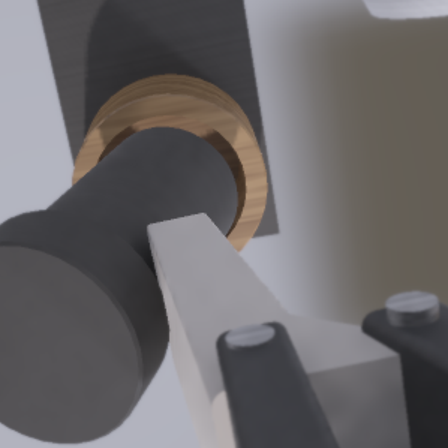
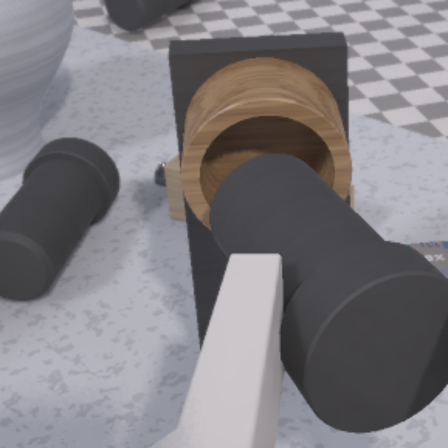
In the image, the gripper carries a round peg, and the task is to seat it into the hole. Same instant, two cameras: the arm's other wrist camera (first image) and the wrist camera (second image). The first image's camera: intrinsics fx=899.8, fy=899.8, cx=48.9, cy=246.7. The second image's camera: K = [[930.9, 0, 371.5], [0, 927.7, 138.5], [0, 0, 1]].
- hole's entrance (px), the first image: (167, 191)
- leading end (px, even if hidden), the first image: (172, 189)
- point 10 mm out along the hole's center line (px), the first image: (167, 205)
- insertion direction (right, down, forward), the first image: [0.13, -0.34, 0.93]
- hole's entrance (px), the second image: (267, 176)
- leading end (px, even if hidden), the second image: (263, 204)
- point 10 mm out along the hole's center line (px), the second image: (269, 197)
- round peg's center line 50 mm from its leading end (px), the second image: (359, 318)
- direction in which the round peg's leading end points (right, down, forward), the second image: [-0.45, -0.37, 0.81]
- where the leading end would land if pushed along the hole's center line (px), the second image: (262, 186)
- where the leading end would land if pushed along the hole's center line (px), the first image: (172, 177)
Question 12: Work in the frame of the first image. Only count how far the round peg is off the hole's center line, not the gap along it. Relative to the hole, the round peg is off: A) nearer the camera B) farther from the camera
A
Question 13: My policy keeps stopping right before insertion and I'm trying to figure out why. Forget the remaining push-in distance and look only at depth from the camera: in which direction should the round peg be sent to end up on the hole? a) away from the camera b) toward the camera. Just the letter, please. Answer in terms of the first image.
a
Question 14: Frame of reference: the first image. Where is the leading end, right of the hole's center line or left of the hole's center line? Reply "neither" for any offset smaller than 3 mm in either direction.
neither
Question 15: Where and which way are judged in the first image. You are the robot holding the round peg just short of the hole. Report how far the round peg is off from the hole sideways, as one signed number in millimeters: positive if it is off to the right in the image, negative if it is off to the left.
+0.9 mm
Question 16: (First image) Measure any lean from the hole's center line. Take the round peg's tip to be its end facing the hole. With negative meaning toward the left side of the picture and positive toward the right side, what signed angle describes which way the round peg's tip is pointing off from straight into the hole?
+17.9°
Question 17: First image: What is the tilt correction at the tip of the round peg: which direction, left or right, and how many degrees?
Left, 17.9°
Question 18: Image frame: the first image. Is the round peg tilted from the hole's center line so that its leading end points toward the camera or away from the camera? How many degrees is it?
toward, 6.5°
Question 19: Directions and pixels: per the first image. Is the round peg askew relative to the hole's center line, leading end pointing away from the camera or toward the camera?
toward
